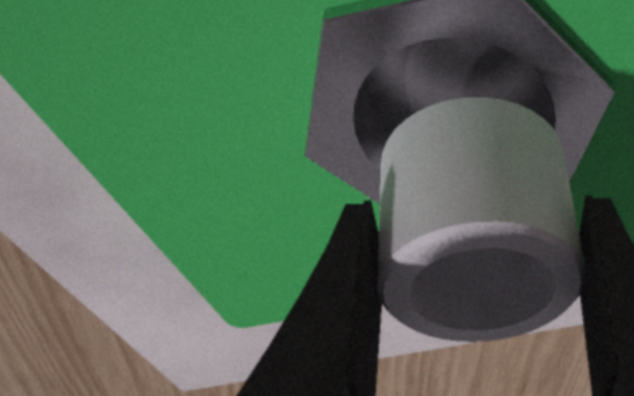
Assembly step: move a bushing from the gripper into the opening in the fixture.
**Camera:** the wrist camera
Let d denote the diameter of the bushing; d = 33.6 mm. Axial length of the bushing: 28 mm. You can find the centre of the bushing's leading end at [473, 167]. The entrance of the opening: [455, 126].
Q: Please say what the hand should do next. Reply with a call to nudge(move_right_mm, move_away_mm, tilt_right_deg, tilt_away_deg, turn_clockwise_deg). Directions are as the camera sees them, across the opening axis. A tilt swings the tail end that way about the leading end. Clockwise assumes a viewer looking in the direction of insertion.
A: nudge(-3.3, -2.2, -3, -4, 0)
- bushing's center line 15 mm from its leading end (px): [478, 230]
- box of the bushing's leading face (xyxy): [381, 97, 563, 224]
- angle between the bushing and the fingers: 3°
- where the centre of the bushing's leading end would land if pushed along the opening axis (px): [473, 135]
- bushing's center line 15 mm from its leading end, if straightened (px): [474, 226]
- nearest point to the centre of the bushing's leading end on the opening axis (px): [455, 158]
